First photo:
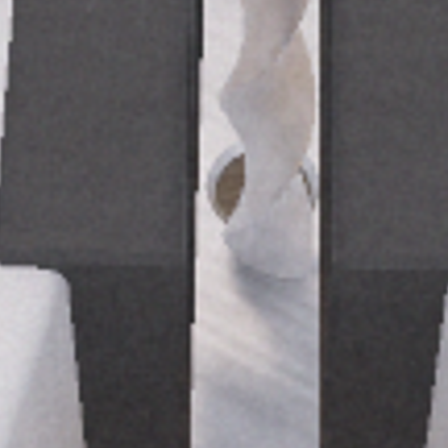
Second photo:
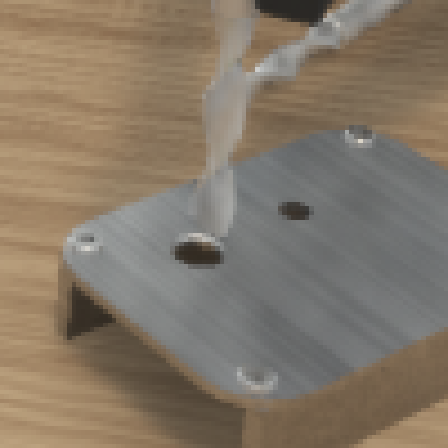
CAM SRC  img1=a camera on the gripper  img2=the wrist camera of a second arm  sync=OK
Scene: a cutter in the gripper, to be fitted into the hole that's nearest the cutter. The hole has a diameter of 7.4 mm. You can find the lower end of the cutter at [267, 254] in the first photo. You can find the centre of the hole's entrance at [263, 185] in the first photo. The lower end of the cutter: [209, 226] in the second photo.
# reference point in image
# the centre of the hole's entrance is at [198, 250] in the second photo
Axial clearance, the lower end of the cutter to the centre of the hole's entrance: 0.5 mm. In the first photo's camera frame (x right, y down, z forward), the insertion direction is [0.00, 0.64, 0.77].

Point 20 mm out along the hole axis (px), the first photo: [264, 38]
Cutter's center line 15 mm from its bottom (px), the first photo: [266, 140]
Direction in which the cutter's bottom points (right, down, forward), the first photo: [0.01, 0.67, 0.74]
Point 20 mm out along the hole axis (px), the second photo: [211, 136]
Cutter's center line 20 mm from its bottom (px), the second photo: [222, 116]
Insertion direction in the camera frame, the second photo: [-0.04, 0.85, 0.52]
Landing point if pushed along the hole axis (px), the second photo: [209, 228]
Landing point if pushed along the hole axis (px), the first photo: [267, 257]
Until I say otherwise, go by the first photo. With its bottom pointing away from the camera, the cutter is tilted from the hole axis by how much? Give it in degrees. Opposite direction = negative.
-2.4
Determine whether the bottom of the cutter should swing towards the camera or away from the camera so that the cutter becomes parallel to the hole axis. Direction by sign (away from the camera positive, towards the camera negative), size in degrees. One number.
2.4
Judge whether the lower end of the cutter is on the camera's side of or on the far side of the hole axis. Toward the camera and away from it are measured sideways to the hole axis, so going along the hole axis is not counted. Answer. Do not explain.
Camera's side
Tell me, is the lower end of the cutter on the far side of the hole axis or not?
No
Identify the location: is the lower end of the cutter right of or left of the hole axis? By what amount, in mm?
0.4 mm right
